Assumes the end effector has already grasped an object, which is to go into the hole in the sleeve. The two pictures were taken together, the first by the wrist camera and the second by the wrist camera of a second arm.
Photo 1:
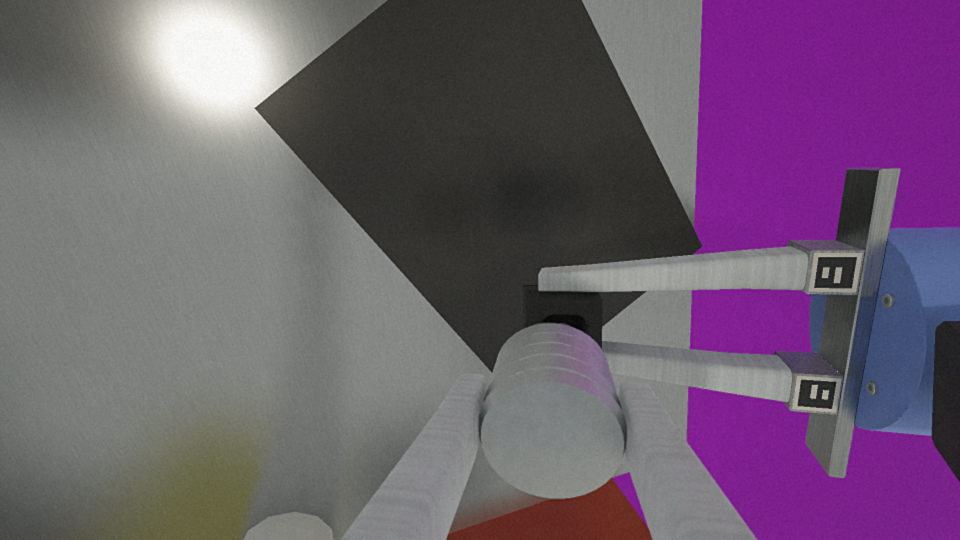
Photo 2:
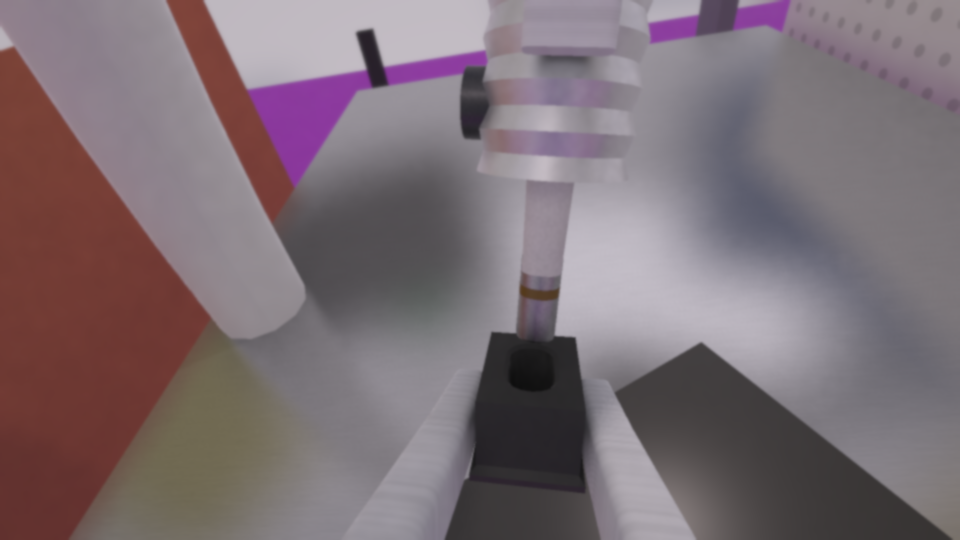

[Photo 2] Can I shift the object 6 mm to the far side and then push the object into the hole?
No. That move goes the wrong way. Tilt the object's tail end 3° left and 3° to the near side, pivoting on its tip. Shift the object 6 mm to the near side. Then guide it straight in.
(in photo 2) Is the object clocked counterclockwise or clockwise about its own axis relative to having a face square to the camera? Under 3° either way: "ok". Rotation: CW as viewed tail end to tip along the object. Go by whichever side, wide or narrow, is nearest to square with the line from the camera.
ok
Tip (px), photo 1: (551, 333)
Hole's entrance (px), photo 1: (563, 327)
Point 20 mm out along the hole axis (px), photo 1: (567, 346)
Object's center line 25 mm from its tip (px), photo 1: (551, 355)
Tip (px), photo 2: (535, 328)
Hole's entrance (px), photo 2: (531, 365)
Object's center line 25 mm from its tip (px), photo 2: (544, 234)
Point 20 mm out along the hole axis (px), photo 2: (534, 293)
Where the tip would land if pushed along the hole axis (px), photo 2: (534, 353)
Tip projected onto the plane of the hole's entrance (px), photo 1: (550, 326)
